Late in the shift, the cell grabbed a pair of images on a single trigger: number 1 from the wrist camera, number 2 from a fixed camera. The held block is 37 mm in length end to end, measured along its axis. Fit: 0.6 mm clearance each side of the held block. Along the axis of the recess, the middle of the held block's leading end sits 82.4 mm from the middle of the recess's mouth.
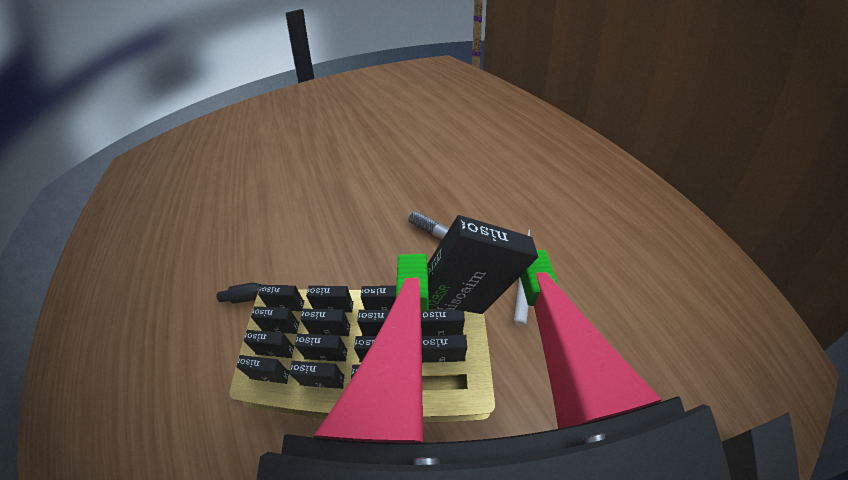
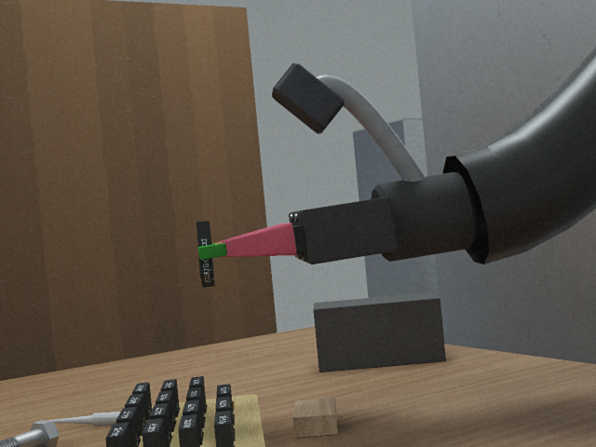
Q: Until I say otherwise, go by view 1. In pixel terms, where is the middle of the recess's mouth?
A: [443, 382]
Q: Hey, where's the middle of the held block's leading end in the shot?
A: [448, 299]
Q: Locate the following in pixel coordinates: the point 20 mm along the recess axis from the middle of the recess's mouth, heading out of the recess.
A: [444, 370]
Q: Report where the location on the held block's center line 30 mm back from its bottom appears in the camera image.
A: [489, 249]
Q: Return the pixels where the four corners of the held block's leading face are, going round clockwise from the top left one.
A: [416, 285], [478, 297], [480, 313], [416, 302]
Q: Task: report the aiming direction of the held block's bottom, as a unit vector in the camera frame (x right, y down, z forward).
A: [-0.36, 0.64, 0.68]
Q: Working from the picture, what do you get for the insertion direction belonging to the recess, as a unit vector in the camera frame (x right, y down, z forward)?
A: [0.02, 0.69, 0.72]
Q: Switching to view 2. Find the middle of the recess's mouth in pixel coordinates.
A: [226, 406]
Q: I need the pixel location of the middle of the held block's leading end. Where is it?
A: [207, 280]
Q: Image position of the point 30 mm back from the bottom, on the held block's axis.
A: [204, 237]
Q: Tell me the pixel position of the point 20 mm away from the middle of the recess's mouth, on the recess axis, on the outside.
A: [223, 375]
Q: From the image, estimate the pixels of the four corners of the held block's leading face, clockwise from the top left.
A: [200, 274], [212, 273], [214, 286], [203, 287]
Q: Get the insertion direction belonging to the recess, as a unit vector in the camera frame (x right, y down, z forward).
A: [0.09, 1.00, 0.01]
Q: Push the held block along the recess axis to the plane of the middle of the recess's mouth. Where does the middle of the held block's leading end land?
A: [219, 407]
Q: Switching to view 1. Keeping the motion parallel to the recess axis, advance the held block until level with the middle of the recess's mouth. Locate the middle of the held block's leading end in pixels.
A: [442, 375]
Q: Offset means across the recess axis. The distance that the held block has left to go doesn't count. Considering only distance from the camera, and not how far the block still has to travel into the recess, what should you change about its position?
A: Move it closer to the camera
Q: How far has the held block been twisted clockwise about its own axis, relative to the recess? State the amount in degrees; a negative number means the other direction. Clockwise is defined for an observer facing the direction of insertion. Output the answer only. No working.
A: -1
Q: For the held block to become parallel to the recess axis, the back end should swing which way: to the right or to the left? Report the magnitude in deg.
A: left, 22°
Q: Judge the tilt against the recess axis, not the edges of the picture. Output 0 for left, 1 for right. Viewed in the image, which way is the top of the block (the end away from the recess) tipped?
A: 1
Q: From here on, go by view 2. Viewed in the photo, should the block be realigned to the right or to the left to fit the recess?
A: Right
